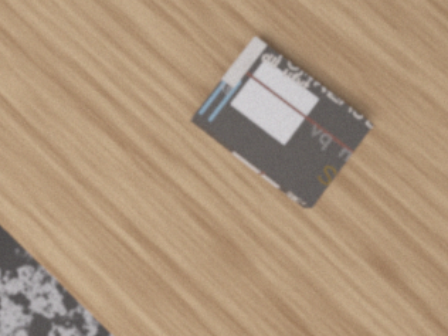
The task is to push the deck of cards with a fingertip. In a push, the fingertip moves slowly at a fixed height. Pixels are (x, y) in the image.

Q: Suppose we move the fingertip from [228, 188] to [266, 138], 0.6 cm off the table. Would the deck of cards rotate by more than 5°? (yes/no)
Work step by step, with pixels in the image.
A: In the image, it goes mostly up.
The center of mass is at [279, 122].
The push's line passes through the center of mass.
Pushing up, through the center of mass, slides it with almost no turn.
Answer: no
